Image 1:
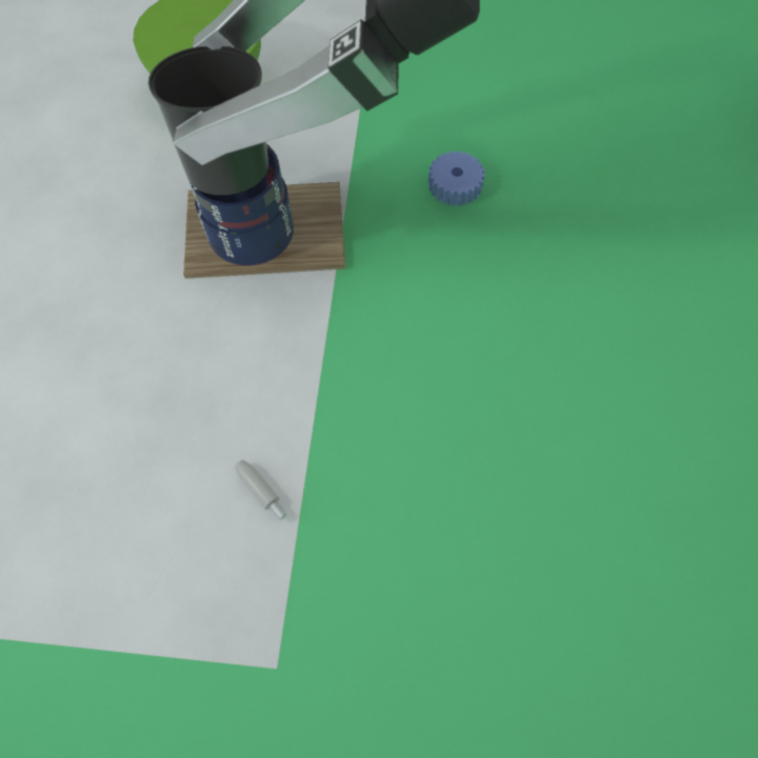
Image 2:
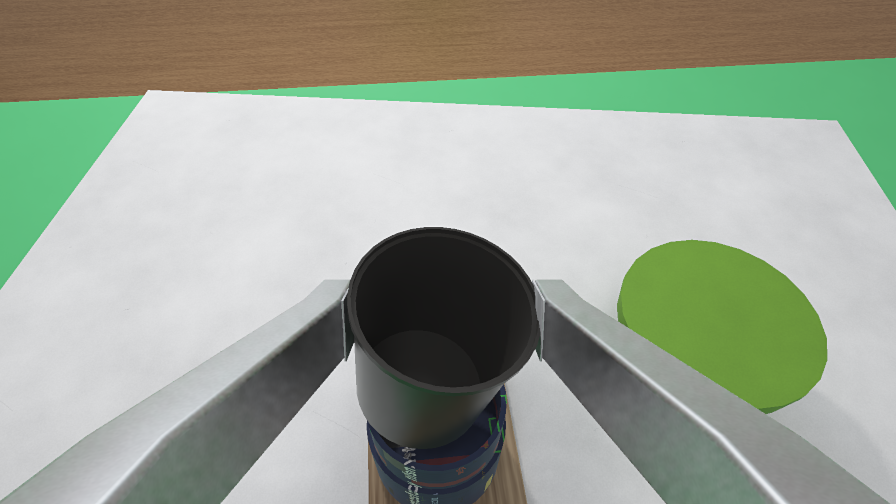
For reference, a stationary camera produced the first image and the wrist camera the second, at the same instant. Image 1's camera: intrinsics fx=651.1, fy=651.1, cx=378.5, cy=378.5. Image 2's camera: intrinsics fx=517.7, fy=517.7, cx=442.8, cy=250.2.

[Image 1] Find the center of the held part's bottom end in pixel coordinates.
(227, 167)
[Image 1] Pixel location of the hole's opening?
(233, 169)
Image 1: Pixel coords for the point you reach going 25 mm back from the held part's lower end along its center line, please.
(218, 130)
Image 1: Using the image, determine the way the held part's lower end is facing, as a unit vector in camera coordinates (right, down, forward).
[0.01, 0.56, 0.83]
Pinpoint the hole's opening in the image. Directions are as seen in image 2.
(435, 397)
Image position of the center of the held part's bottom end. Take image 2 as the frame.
(420, 384)
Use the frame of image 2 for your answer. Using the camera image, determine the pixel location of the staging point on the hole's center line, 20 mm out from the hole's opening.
(435, 374)
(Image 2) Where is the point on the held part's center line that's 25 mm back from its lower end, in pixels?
(430, 353)
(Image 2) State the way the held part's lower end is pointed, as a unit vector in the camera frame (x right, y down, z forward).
[-0.17, 0.63, 0.76]
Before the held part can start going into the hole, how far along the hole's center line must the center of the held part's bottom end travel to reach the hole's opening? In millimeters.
7.9 mm
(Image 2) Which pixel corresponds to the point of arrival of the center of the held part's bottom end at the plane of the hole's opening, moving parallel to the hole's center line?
(421, 393)
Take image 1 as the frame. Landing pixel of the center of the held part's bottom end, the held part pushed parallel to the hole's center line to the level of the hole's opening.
(230, 176)
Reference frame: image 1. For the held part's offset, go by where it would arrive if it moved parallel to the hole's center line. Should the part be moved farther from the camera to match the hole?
Yes
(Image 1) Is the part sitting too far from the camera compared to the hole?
No
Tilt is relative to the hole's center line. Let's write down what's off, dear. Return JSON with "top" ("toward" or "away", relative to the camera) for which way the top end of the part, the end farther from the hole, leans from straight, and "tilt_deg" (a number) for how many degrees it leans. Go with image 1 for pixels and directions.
{"top": "away", "tilt_deg": 10}
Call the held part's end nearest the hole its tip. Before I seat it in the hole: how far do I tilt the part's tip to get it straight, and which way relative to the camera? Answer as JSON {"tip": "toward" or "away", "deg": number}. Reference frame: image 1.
{"tip": "away", "deg": 10}
